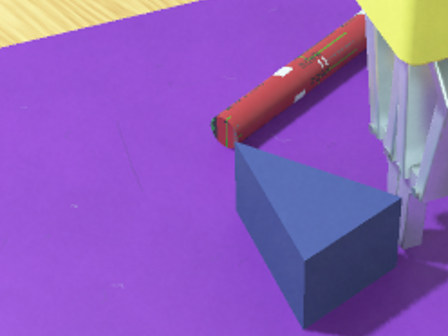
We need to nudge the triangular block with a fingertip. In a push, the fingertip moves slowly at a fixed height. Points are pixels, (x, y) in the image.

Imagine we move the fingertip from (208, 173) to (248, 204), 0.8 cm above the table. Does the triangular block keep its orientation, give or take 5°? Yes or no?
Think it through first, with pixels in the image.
In the image, it goes mostly right.
The center of mass is at (311, 233). Projected to the push's height, it's at (311, 252).
The push's line passes through the center of mass.
Pushing right, through the center of mass, slides it with almost no turn.
Answer: Yes
